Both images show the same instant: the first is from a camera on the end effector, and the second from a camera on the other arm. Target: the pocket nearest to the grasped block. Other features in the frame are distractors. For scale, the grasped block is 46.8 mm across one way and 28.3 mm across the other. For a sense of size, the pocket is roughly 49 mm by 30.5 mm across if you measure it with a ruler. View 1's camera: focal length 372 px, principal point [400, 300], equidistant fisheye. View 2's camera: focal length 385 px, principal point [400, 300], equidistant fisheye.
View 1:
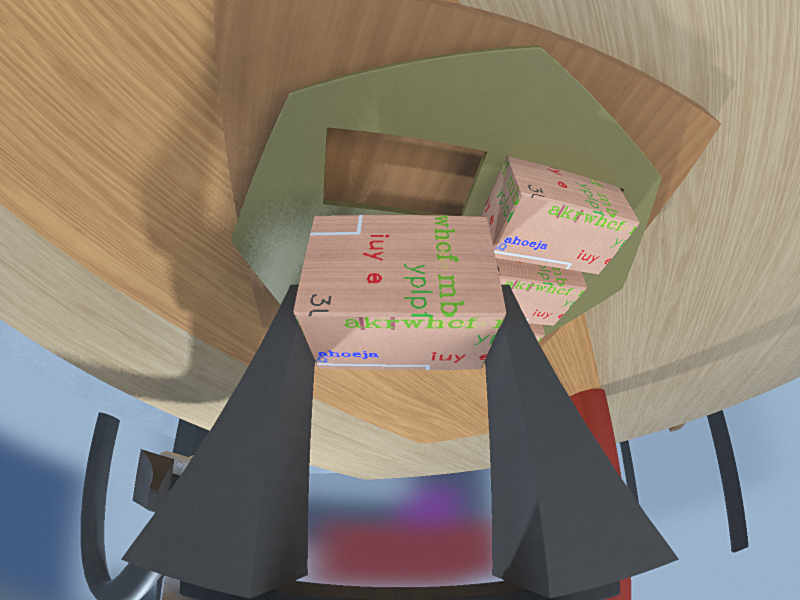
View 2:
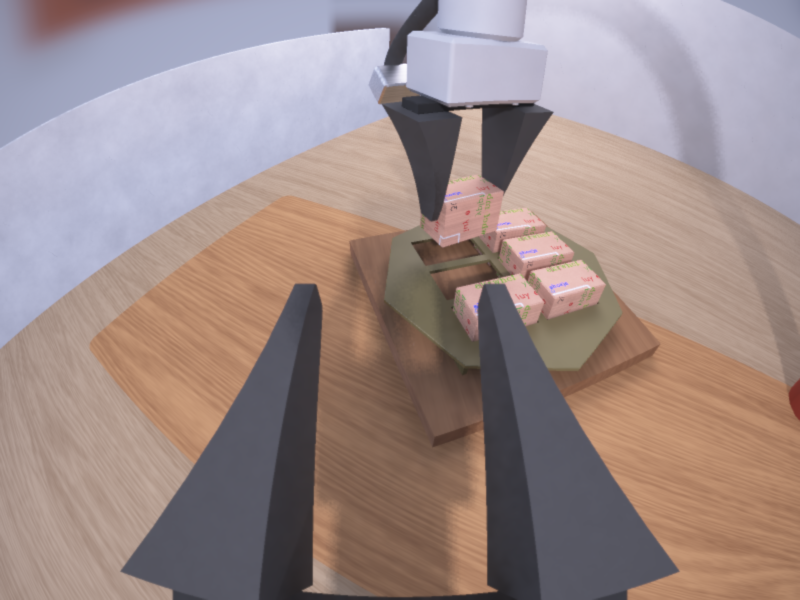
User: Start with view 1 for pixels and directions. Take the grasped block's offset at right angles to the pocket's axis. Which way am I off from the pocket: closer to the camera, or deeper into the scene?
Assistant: Deeper into the scene.

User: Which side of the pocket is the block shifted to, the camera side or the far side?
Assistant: The far side, 9.7 mm.

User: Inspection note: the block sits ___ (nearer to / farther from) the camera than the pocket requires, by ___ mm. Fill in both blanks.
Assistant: Farther from, 9.7 mm

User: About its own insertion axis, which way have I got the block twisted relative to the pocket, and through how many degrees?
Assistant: Counterclockwise, through 10 degrees.

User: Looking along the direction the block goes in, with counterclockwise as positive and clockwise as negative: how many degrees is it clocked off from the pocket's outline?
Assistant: 10°

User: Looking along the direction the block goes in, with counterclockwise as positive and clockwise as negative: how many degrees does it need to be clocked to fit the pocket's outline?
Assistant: -10°
